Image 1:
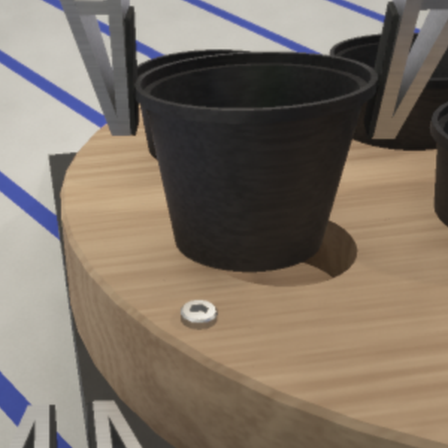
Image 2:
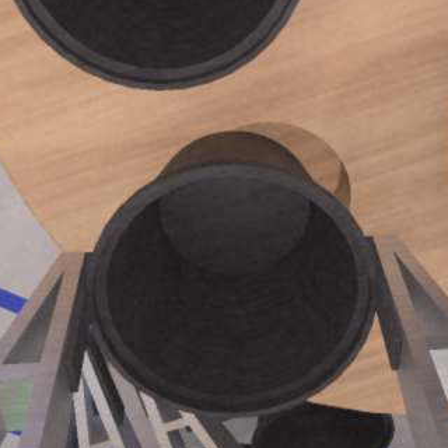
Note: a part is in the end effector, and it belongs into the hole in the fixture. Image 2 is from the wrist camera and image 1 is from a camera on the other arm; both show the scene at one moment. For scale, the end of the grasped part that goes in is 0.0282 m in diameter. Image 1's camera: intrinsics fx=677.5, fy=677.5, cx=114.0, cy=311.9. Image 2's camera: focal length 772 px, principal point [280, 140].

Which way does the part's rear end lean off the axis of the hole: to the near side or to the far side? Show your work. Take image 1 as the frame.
Leading end at [247, 237]
30 mm back along its center line: [252, 80]
If it were straight, that would be at [258, 83]
The difference has a component of 3.6 px to the far side
At about 1.86 px/mm, that's 3.6 / 1.86 = 1.9 mm
Its rear end leans asin(1.9 / 30) = 4° that way, so its leading end points to the near side
Answer: far side
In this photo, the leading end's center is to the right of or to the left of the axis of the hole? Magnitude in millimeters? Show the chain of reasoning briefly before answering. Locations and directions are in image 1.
Leading end at [247, 237], hole at [276, 243]
Gap along the axis ≈ 1.2 mm
Pushed straight in, it lands at [246, 242]
Its miss has a component of 29.6 px left
Scale that way ≈ 5.2 px/mm
Offset = 29.6 / 5.2 = 5.7 mm
Answer: 5.7 mm left
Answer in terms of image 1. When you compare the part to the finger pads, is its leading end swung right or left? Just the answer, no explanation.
right
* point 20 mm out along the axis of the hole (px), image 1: [286, 146]
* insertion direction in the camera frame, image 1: [0.05, 0.81, 0.59]
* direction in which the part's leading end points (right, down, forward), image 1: [0.07, 0.85, 0.53]
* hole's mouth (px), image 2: [266, 200]
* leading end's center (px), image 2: [234, 205]
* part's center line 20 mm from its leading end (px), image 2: [233, 262]
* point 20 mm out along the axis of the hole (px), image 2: [275, 262]
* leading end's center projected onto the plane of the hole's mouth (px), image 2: [234, 202]
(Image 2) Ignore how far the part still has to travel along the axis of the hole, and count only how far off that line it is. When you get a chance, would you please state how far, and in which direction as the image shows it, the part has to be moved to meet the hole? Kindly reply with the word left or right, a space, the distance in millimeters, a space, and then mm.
right 5.7 mm
